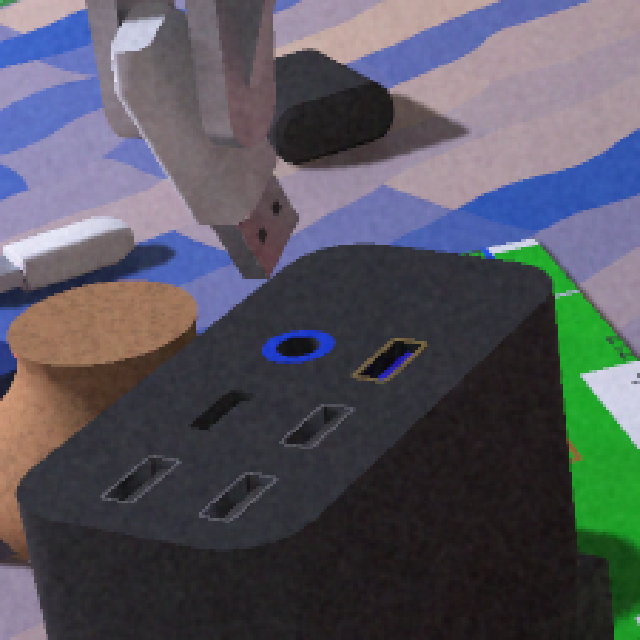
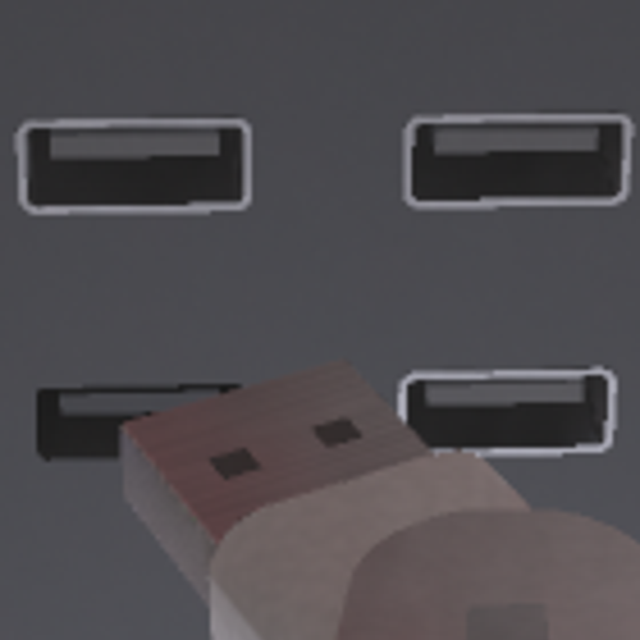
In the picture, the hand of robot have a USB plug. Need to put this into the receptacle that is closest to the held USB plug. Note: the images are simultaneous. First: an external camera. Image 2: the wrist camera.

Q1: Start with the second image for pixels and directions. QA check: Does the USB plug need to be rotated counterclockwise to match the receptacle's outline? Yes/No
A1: No

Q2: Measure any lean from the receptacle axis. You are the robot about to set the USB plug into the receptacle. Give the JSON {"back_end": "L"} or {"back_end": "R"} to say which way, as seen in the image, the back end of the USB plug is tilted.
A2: {"back_end": "R"}

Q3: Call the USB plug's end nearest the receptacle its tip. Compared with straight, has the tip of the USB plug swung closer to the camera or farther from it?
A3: closer

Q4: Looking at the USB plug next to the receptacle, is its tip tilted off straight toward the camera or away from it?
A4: Its tip is tilted off toward the camera.

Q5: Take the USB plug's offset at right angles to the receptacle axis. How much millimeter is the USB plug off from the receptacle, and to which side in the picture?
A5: 4.6 mm to the right

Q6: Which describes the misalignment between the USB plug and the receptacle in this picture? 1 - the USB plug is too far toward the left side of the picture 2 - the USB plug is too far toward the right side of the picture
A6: 2

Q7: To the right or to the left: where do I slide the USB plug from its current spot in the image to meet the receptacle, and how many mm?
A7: To the left, 4.6 mm
